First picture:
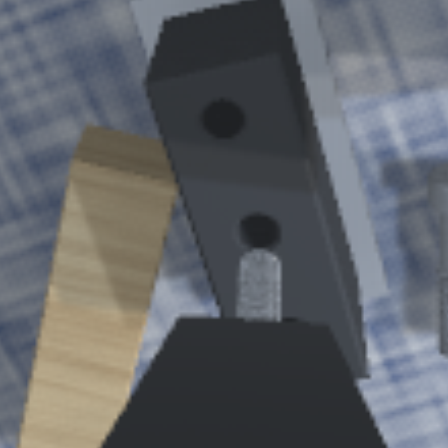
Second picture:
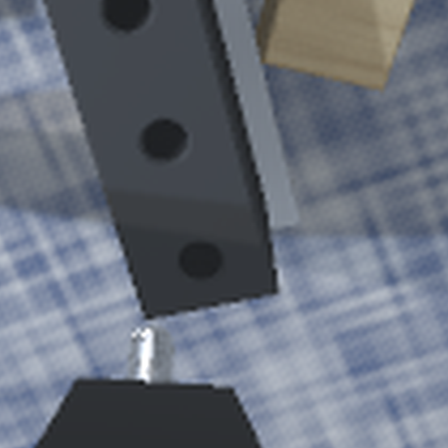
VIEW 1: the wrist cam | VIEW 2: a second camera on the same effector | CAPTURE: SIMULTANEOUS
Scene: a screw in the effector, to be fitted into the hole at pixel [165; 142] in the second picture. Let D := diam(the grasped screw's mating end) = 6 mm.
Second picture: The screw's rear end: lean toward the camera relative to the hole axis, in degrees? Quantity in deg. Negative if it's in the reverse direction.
+2
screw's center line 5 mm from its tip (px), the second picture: [150, 365]
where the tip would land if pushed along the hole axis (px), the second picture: [158, 226]
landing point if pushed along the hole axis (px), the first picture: [264, 157]

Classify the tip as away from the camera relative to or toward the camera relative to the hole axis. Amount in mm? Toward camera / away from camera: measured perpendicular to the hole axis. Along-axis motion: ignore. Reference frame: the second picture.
away, 15 mm

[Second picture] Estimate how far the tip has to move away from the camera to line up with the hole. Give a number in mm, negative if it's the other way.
-15
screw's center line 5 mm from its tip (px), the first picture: [259, 290]
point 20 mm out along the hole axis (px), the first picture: [254, 305]
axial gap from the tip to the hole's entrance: 31 mm
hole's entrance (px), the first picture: [257, 233]
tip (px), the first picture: [260, 266]
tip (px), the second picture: [152, 343]
